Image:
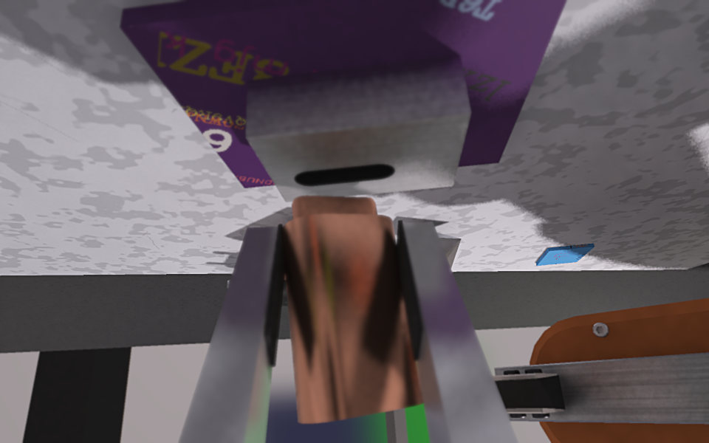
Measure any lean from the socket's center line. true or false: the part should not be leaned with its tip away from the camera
false
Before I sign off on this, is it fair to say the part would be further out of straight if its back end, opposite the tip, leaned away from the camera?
Yes
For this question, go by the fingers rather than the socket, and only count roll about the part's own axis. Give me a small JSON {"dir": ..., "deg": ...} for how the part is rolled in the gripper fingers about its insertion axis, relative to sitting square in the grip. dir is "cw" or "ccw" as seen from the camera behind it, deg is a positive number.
{"dir": "cw", "deg": 22}
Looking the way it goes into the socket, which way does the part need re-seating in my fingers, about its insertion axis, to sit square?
Counterclockwise
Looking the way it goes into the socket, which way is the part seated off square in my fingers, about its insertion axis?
Clockwise
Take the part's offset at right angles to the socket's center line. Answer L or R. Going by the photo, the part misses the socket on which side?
L
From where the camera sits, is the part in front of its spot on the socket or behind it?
behind
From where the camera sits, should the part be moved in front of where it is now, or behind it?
in front
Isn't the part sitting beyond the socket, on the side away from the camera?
Yes
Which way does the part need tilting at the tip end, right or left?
Right
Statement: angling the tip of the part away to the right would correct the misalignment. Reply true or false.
true
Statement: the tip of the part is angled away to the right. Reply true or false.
false
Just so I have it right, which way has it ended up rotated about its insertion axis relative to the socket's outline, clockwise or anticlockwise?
Clockwise
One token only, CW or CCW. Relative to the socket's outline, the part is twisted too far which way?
CW
